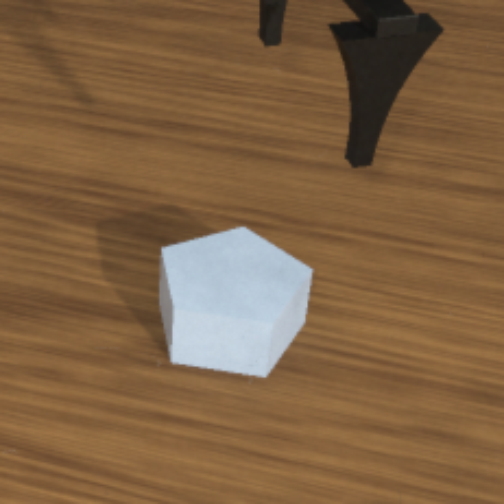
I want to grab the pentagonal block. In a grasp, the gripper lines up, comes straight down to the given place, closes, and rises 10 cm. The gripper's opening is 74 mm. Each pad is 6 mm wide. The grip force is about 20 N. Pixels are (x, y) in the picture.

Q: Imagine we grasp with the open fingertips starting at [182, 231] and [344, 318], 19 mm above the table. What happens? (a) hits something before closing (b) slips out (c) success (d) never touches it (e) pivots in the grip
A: c
